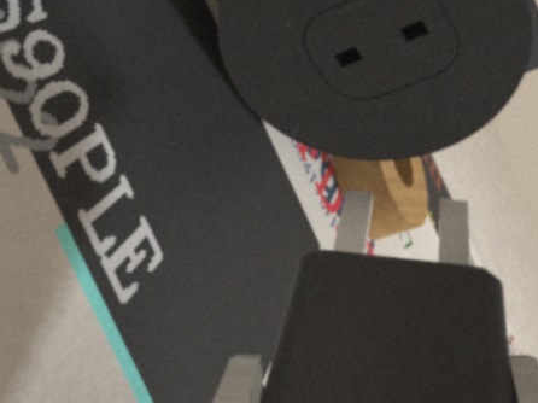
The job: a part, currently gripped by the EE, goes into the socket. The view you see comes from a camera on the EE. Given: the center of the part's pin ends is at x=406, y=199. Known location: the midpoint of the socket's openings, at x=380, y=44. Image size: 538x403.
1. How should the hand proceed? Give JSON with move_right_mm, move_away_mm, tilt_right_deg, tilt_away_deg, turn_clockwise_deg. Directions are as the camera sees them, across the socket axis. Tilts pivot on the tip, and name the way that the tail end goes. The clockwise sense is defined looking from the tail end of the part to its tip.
{"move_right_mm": -7.4, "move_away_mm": -13.2, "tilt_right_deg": 5, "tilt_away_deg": -1, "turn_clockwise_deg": -26}

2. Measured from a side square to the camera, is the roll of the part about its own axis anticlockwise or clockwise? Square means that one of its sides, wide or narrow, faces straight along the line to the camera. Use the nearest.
anticlockwise
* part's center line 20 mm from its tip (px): x=398, y=286
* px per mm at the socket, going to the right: 3.4
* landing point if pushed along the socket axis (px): x=404, y=80
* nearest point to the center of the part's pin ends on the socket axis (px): x=374, y=156
